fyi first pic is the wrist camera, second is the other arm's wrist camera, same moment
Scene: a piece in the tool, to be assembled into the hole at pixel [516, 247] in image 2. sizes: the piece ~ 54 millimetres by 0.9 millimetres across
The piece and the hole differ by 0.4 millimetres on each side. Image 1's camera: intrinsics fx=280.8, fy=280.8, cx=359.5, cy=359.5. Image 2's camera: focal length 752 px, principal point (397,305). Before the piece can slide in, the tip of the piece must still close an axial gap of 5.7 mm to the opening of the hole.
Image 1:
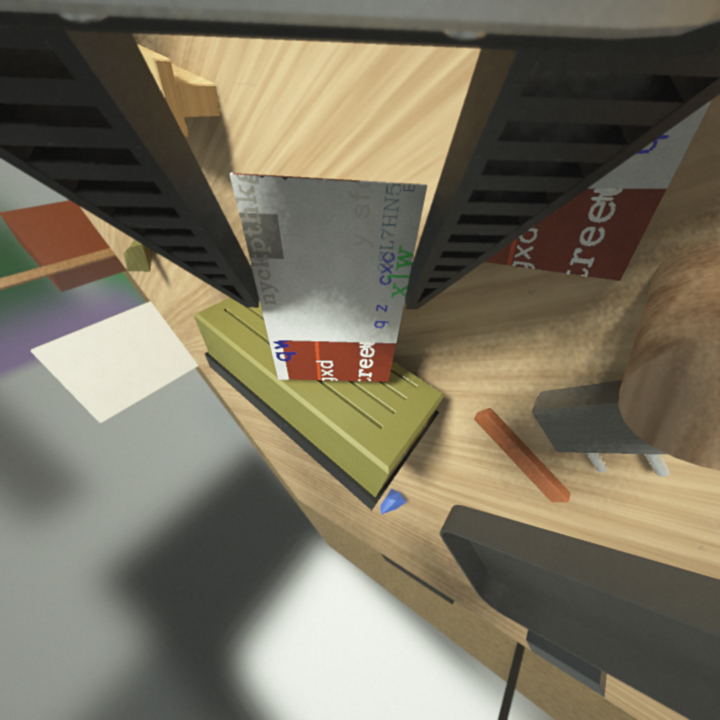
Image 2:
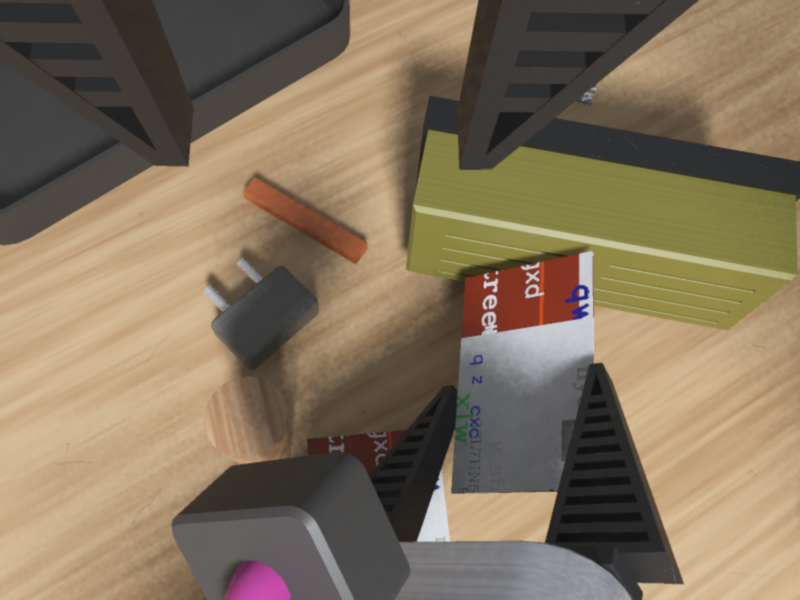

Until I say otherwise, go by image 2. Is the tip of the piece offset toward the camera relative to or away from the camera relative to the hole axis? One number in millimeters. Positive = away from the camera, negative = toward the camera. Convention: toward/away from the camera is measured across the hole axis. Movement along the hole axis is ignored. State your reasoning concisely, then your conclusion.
Image 2: tip at (526,265), hole at (516,247)
Image 1: tip at (334,380), hole at (337,394)
Let g be the gap along the axis, d the offset away from image 2's camera, and s the offset to the right in image 2
s ≈ 4.4 mm
In image 2 it looks 6.2 mm out along the axis: 0.88 g + 0.48 d = 6.2
In image 1 it looks -2.7 mm across the axis (right is positive): 0.47 d - 0.88 s = -2.7
Solving: g = 5.7 mm, d = 2.5 mm
Final answer: 2.5

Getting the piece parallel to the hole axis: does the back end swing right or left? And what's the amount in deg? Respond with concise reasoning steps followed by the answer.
Tip at (526,265)
50 mm back along its center line: (521,390)
If it were straight, that would be at (509,388)
The difference has a component of 12.3 px right
At about 2.84 px/mm, that's 12.3 / 2.84 = 4.3 mm
Its back end leans asin(4.3 / 50) = 5° that way, so its tip points left
Final answer: 5° left

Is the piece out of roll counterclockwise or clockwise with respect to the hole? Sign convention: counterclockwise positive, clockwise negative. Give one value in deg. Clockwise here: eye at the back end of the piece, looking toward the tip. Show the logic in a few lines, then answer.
Across its tip, its midline runs from (469,277) to (589,251)
Matched to the hole, that would run from (459,258) to (592,272)
So it's rolled about 39° counterclockwise
Final answer: 39
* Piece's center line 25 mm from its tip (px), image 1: (333,342)
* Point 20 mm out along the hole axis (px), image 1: (340,369)
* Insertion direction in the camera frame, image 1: [-0.13, 0.65, 0.75]
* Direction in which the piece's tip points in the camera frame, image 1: [-0.06, 0.69, 0.72]
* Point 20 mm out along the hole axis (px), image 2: (510,294)
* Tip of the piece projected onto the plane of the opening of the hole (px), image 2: (527,252)
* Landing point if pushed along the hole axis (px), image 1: (333,386)
